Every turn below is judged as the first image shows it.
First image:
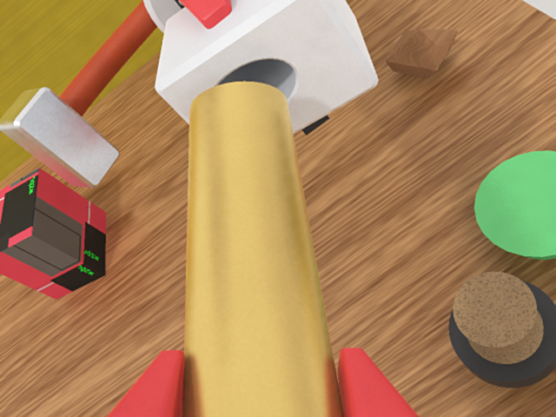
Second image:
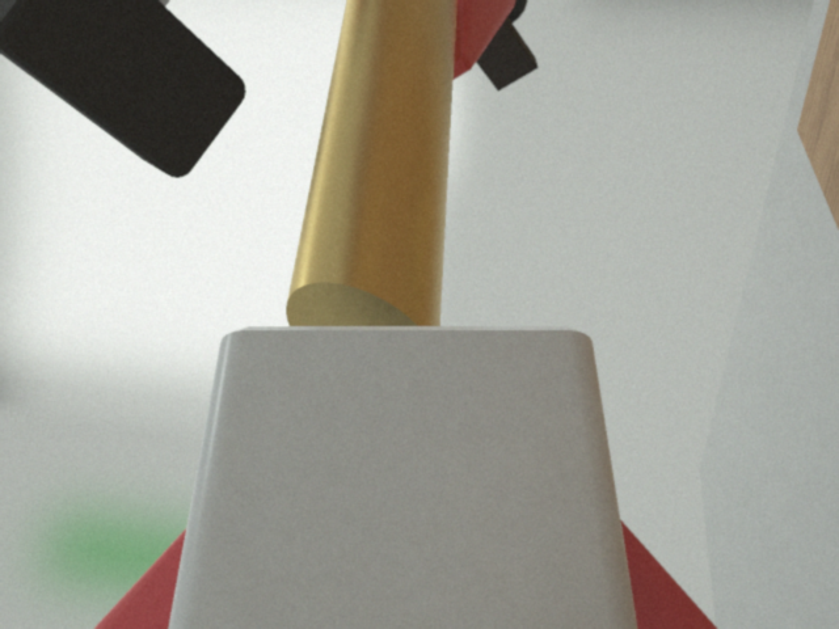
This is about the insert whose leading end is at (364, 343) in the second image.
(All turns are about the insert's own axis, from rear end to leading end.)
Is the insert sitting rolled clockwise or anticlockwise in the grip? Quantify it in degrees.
3° anticlockwise
